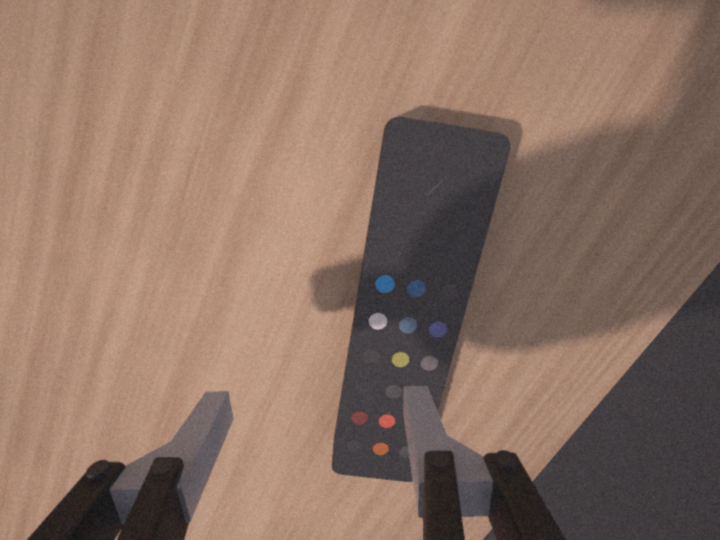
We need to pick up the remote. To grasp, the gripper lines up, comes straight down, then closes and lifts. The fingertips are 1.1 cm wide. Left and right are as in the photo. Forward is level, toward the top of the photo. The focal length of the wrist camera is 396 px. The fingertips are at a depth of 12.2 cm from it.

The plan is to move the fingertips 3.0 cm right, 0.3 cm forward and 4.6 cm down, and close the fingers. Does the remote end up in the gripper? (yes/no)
yes

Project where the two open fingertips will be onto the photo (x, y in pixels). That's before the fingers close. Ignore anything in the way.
[337, 323] and [466, 319]

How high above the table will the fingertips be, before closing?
0.9 cm
